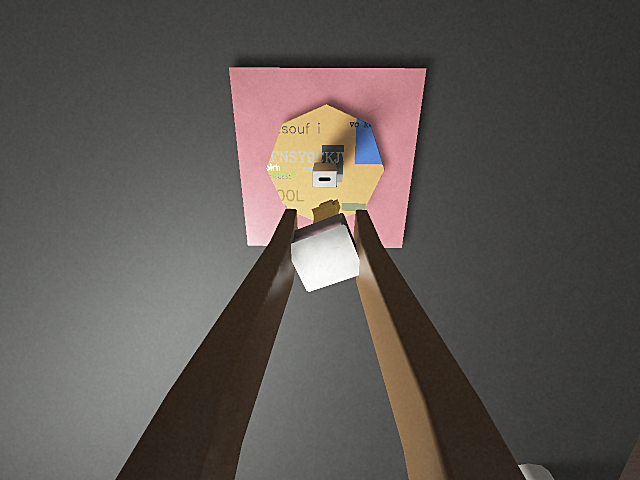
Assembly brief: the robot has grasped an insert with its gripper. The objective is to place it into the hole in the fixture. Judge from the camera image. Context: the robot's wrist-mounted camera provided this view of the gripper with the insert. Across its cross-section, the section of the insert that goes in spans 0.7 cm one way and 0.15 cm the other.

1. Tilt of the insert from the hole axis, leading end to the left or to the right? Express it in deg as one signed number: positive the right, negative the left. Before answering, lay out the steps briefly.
Leading end at [326, 202]
50 mm back along its center line: [325, 247]
If it were straight, that would be at [325, 247]
The difference has a component of 0.2 px to the right
At about 3.15 px/mm, that's 0.2 / 3.15 = 0.1 mm
Its rear end leans asin(0.1 / 50) = 0° that way
So: 0
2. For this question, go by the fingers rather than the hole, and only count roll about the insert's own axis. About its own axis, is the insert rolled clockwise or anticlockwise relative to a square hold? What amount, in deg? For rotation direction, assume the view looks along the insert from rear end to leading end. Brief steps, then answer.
Across its leading end, its midline runs from [319, 205] to [332, 200]
Square in the fingers, that would run from [318, 202] to [333, 202]
So it's rolled about 23° anticlockwise
So: 23 degrees anticlockwise
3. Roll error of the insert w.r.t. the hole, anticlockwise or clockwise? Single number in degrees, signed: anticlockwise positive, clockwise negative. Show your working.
Across its leading end, its midline runs from [319, 205] to [332, 200]
Matched to the hole, that would run from [318, 202] to [333, 202]
So it's rolled about 23° anticlockwise
So: 23
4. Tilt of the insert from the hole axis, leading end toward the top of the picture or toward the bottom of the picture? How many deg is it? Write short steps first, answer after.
Leading end at [326, 202]
50 mm back along its center line: [325, 247]
If it were straight, that would be at [325, 247]
The difference has a component of 0.0 px toward the top of the picture
At about 2.85 px/mm, that's 0.0 / 2.85 = 0.0 mm
Its rear end leans asin(0.0 / 50) = 0° that way
So: 0 degrees
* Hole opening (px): [324, 179]
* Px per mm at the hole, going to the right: 1.5
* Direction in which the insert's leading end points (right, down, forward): [0.02, -0.40, 0.92]
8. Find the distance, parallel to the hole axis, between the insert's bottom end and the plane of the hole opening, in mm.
Unclear when looking along the axis: probably 54 to 74 mm. A side view would help.
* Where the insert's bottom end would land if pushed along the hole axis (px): [326, 178]
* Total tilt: 0 degrees
